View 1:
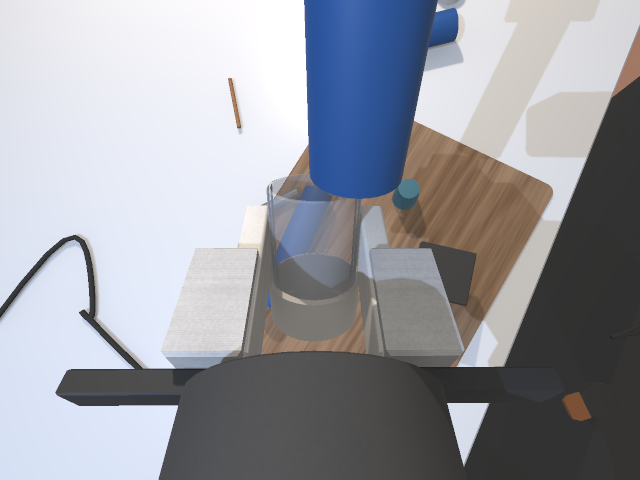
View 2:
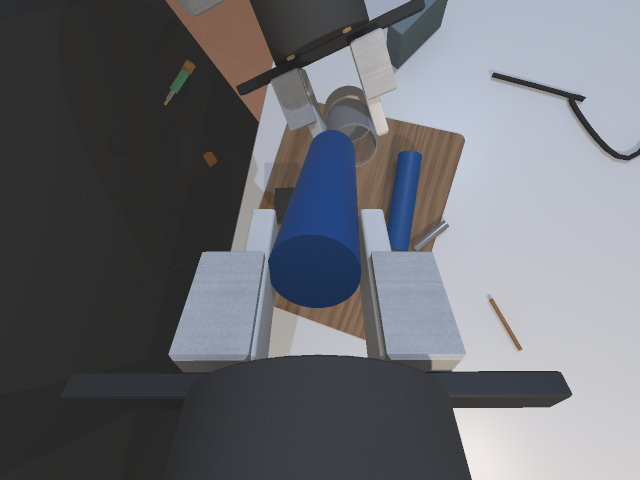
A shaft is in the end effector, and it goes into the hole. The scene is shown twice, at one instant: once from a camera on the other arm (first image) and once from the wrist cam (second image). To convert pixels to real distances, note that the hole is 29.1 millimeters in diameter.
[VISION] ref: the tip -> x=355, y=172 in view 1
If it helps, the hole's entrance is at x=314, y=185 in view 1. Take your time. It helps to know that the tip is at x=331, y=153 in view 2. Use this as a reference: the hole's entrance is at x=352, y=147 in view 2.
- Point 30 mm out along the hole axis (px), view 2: x=356, y=175
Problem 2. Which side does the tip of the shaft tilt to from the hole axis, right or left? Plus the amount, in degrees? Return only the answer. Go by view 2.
3 degrees right
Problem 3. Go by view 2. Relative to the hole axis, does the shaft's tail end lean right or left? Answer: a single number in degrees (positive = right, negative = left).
-3
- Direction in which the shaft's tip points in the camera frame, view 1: [0.00, 0.74, 0.67]
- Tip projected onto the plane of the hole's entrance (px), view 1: x=354, y=190
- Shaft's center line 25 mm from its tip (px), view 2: x=329, y=168
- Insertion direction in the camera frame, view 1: [-0.01, 0.89, 0.46]
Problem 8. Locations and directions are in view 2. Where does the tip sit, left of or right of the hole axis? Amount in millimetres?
13.5 mm left
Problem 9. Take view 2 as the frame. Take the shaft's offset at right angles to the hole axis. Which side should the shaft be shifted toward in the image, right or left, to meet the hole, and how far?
Right, 13.5 mm
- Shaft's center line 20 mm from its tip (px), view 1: x=360, y=106
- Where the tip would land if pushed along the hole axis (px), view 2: x=331, y=148
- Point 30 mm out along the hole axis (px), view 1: x=314, y=84
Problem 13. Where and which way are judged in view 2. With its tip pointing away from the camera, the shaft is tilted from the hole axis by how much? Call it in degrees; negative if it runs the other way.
15
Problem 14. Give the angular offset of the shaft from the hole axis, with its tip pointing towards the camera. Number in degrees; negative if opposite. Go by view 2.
-15
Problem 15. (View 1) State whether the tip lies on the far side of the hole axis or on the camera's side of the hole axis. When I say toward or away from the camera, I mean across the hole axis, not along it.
Camera's side
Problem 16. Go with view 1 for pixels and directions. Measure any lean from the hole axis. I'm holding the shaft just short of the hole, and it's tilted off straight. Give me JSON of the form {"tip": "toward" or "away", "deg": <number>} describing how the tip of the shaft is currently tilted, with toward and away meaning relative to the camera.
{"tip": "away", "deg": 15}
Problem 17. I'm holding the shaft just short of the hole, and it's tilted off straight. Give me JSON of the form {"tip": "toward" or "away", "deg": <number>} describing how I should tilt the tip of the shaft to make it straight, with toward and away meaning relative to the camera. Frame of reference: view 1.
{"tip": "toward", "deg": 15}
